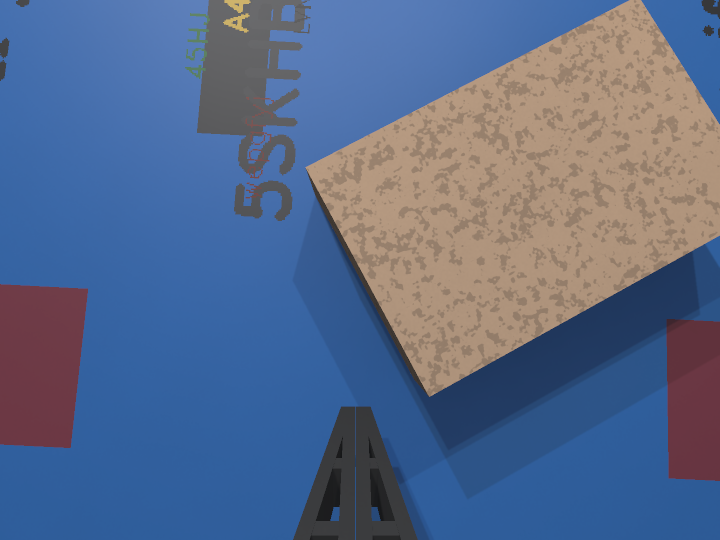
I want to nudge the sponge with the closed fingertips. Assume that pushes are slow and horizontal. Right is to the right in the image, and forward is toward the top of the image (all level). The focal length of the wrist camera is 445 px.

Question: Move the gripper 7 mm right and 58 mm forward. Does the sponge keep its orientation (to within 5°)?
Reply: No

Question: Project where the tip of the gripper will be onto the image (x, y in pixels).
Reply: (379, 216)

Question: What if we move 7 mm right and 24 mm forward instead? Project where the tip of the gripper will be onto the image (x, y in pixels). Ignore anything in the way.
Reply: (380, 335)

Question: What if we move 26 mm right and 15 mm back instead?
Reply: (450, 476)

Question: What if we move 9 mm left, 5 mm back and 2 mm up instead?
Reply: (321, 439)
